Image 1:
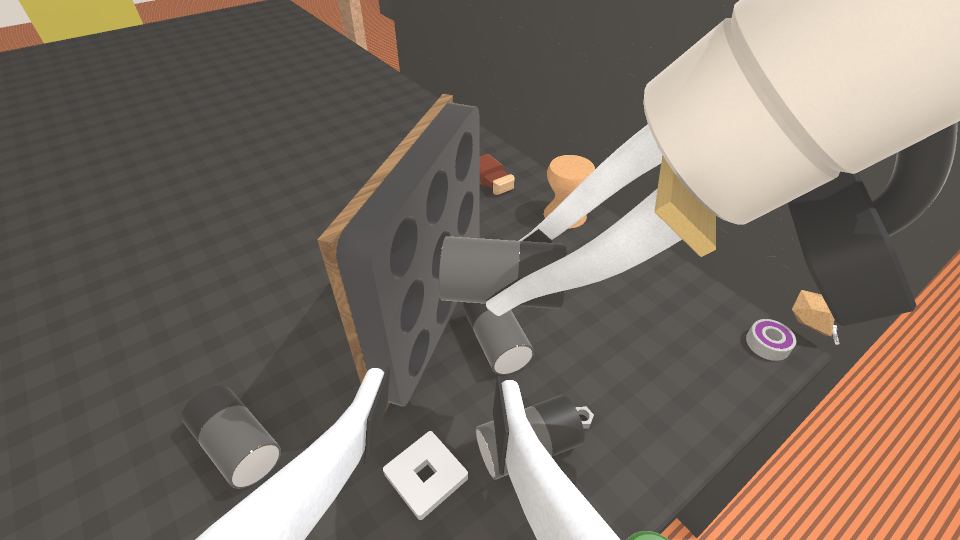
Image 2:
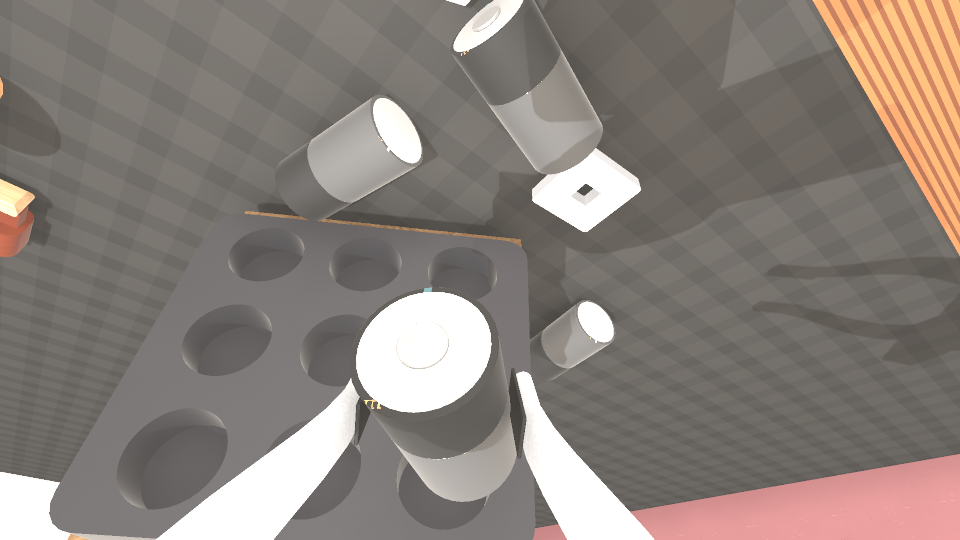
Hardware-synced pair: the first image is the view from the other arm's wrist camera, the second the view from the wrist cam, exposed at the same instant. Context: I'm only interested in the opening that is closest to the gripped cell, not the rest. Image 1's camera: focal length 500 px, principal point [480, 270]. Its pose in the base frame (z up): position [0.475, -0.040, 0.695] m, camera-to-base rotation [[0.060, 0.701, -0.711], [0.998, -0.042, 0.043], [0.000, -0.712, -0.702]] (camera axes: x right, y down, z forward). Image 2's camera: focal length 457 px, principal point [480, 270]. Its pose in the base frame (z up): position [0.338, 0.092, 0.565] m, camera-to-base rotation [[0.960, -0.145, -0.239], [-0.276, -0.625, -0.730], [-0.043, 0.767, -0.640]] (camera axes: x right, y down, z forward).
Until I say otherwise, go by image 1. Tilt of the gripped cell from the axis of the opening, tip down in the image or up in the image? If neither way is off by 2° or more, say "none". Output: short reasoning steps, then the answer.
Tip at [443, 268]
30 mm back along its center line: [501, 272]
If it were straight, that would be at [499, 281]
The difference has a component of 9.6 px up in the image
At about 1.98 px/mm, that's 9.6 / 1.98 = 4.8 mm
Its back end leans asin(4.8 / 30) = 9° that way, so its tip points down in the image
Answer: down

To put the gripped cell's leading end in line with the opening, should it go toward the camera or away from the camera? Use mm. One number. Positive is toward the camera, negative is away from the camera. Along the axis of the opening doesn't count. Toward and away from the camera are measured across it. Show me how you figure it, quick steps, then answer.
Image 1: tip at [443, 268], opening at [404, 247]
Image 2: tip at [465, 445], opening at [444, 475]
Let g be the gap along the axis, d the offset away from image 1's camera, and s the offset downward in image 1
s ≈ 5.8 mm
In image 1 it looks 21.7 mm out along the axis: 0.93 g + 0.37 d = 21.7
In image 2 it looks 5.0 mm across the axis (right is positive): -0.74 d + 0.67 s = 5.0
Solving: g = 23.9 mm, d = -1.5 mm
Answer: -1.5

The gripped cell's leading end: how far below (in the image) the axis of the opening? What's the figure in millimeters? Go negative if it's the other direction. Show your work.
Tip at [443, 268], opening at [404, 247]
Gap along the axis ≈ 24.1 mm
Pushed straight in, it lands at [400, 258]
Its miss has a component of 11.0 px down in the image
Scale that way ≈ 1.9 px/mm
Offset = 11.0 / 1.9 = 5.8 mm
Answer: +5.8

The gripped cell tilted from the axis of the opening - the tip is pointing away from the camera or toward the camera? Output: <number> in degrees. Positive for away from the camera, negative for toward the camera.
-9
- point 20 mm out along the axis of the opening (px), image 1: [439, 255]
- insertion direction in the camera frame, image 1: [-0.95, -0.22, 0.23]
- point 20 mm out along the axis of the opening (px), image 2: [447, 457]
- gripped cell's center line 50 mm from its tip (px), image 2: [433, 370]
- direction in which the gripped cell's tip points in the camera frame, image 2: [0.13, 0.64, 0.76]
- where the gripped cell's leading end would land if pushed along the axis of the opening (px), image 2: [460, 468]

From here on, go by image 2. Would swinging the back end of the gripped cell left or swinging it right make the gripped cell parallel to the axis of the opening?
right
